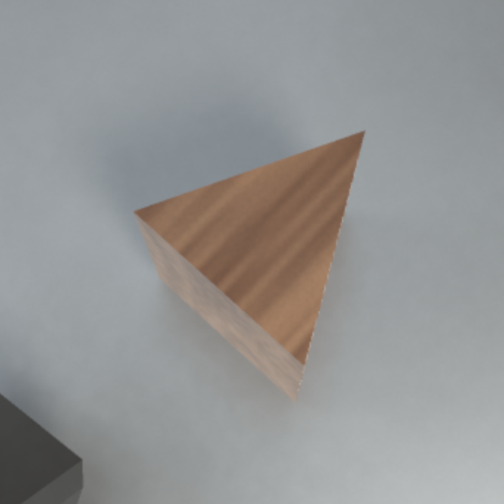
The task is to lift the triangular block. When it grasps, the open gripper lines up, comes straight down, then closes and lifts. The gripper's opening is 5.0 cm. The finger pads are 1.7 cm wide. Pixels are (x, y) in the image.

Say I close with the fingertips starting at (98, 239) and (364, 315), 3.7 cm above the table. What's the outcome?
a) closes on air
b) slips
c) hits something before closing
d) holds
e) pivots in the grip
d
